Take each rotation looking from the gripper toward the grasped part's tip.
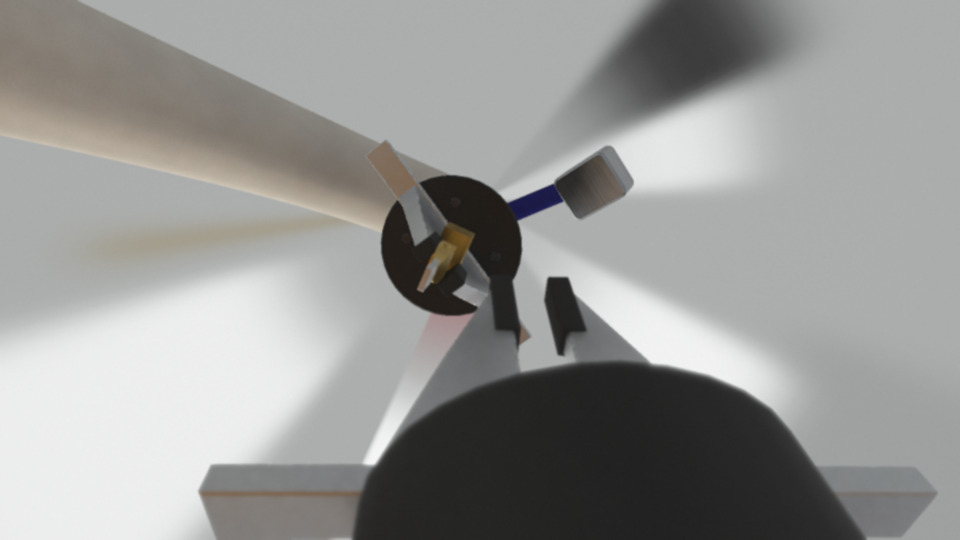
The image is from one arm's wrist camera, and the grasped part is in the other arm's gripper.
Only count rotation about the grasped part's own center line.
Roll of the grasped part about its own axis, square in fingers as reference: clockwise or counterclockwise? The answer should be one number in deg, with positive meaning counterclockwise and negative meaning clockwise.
-29
